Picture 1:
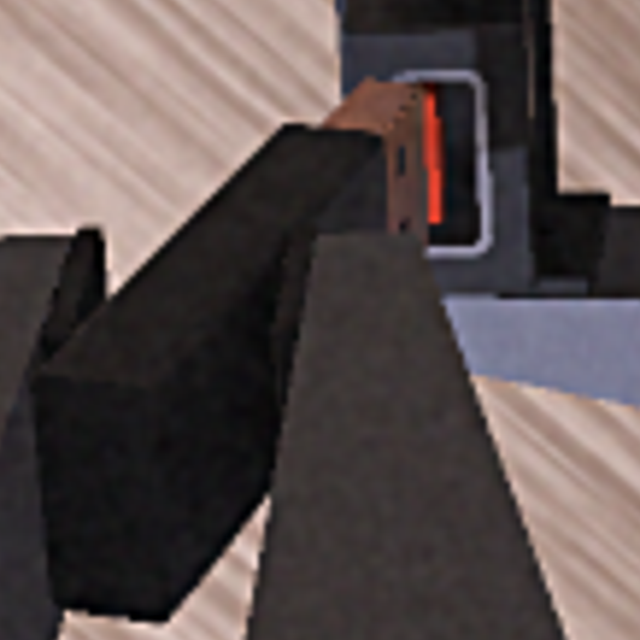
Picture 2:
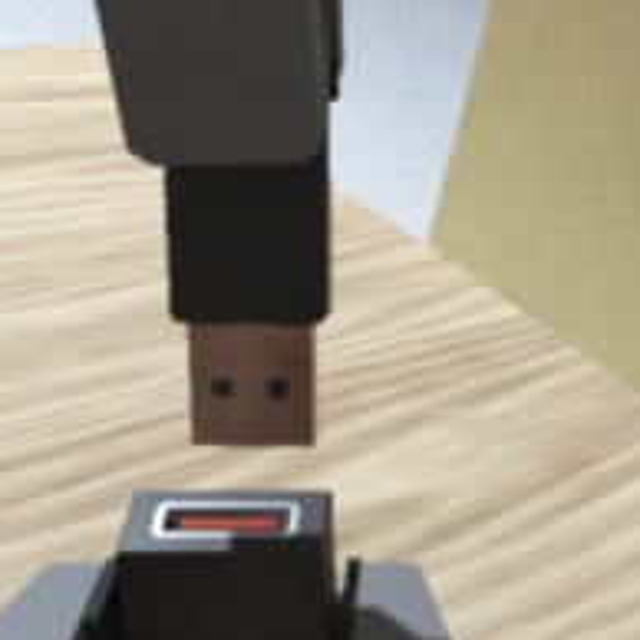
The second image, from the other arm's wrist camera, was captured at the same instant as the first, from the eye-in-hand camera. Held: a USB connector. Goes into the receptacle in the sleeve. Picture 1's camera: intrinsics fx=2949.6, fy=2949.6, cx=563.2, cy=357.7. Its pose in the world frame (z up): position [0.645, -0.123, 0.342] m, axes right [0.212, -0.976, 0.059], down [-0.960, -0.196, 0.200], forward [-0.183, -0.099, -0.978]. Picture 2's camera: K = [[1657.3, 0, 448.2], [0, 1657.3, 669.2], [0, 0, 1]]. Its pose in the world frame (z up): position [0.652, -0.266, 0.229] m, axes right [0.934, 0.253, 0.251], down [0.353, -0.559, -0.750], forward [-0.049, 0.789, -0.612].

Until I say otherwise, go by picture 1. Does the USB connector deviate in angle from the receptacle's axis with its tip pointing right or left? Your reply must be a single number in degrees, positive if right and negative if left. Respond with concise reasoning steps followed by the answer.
Tip at [397, 163]
30 mm back along its center line: [236, 347]
If it were straight, that would be at [372, 357]
The difference has a component of 136.8 px left
At about 16.89 px/mm, that's 136.8 / 16.89 = 8.1 mm
Its rear end leans asin(8.1 / 30) = 16° that way, so its tip points right
Answer: 16
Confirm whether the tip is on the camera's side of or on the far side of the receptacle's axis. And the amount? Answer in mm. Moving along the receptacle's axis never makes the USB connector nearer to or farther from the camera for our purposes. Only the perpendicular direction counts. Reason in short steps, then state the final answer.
Picture 1: tip at [397, 163], receptacle at [441, 164]
Picture 2: tip at [255, 442], receptacle at [226, 519]
Let g be the gap along the axis, d the offset away from picture 1's camera, and s the offset to the right in picture 1
s ≈ -3.1 mm
In picture 1 it looks 0.3 mm out along the axis: 0.38 g + 0.92 d + 0.02 s = 0.3
In picture 2 it looks 7.3 mm out along the axis: 0.87 g + 0.15 d - 0.47 s = 7.3
Solving: g = 7.2 mm, d = -2.6 mm
Answer: Camera's side, 2.6 mm
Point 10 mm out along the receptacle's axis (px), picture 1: [435, 220]
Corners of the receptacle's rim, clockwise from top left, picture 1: [398, 81], [473, 78], [482, 244], [409, 247]
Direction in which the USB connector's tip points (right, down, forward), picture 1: [0.27, -0.42, 0.87]
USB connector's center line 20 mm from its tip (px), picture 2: [249, 233]
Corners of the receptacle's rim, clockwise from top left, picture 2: [166, 506], [292, 506], [288, 533], [158, 533]
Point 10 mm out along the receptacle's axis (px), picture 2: [218, 429]
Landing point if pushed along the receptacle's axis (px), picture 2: [260, 506]
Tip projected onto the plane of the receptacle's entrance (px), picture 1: [402, 124]
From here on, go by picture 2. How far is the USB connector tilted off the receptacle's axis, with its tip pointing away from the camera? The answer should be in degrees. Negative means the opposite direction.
-15
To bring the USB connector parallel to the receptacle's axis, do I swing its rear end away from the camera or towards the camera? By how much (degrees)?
Towards, 15°
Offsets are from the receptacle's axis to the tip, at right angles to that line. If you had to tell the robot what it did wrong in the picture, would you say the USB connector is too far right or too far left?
I'd say it's too far right.
